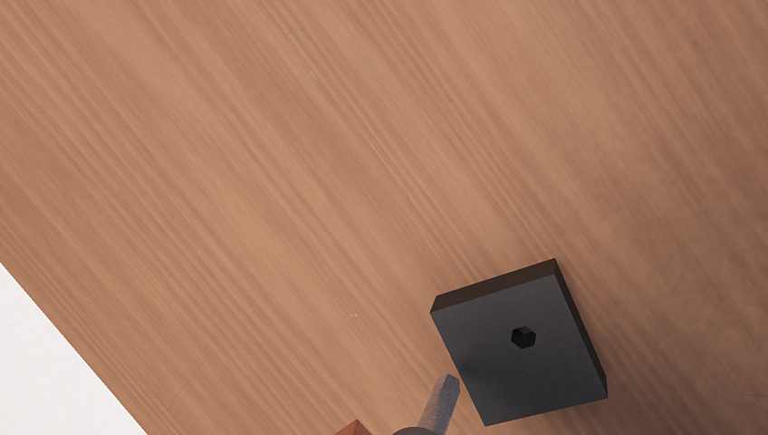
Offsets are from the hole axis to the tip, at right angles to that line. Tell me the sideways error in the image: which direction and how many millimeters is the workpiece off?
Left, 17.1 mm
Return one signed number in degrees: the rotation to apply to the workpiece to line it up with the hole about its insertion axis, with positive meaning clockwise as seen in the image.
11
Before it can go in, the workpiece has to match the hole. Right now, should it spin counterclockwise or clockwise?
clockwise
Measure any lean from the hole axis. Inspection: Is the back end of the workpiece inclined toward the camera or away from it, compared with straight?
The back end is inclined 11° toward the camera.
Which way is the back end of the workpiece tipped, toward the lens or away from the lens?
Toward the lens
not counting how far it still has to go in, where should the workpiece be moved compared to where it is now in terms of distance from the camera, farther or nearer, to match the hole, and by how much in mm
nearer, 11.8 mm
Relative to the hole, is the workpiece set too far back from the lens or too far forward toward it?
Too far back from the lens, 11.8 mm.
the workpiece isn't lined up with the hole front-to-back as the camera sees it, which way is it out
back, away from the camera
